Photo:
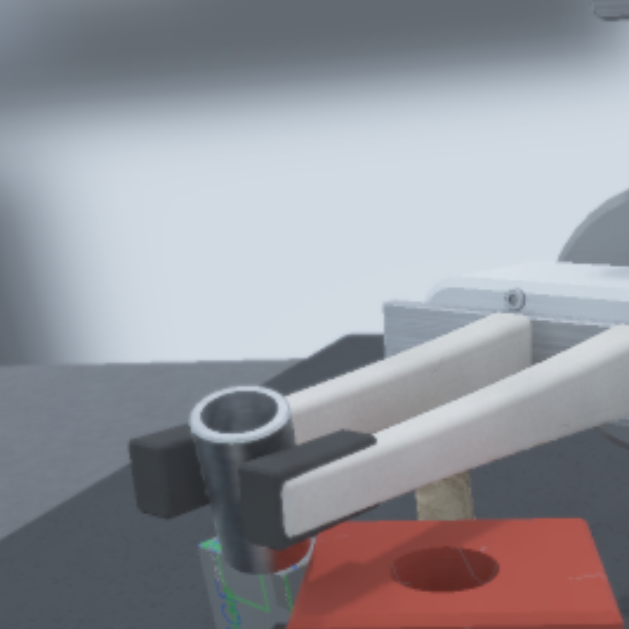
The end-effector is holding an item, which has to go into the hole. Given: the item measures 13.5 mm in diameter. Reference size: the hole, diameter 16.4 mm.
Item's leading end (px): (266, 544)
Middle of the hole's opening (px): (444, 568)
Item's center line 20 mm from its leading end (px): (244, 434)
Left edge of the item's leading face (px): (221, 548)
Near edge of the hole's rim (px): (450, 592)
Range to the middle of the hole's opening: 14.1 cm
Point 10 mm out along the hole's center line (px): (442, 504)
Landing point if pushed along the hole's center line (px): (268, 558)
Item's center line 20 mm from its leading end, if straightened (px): (253, 414)
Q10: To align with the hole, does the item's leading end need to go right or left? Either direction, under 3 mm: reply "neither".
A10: Right
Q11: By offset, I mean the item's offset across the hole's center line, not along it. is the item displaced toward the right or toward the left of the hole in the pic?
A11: toward the left
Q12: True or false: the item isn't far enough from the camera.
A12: False
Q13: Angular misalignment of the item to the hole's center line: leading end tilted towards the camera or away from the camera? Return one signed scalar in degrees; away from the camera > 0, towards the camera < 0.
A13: 19
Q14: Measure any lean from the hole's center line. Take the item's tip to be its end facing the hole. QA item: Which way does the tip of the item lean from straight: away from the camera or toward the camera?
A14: The tip leans 19° away from the camera.
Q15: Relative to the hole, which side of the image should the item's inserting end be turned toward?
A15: Left
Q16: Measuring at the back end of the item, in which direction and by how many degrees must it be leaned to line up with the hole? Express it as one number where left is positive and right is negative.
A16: -3°
